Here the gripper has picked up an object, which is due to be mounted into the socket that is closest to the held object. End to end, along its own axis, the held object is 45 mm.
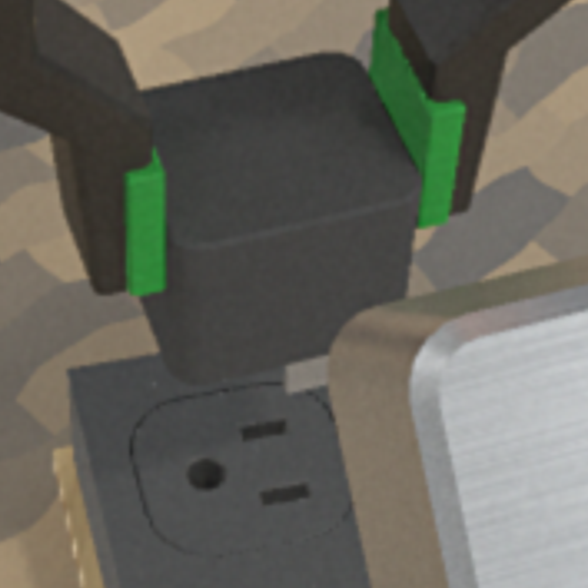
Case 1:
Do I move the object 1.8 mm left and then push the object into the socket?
No. Roll the object 5° clockwise, as seen from its back end. Then make that move, and push it straight in.
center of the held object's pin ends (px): [258, 362]
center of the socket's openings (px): [242, 466]
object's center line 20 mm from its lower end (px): [262, 272]
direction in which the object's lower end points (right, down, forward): [-0.06, 0.60, 0.80]
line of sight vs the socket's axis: 35°
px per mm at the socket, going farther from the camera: 5.2
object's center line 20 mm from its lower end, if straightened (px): [262, 272]
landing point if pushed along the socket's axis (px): [253, 464]
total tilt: 0°
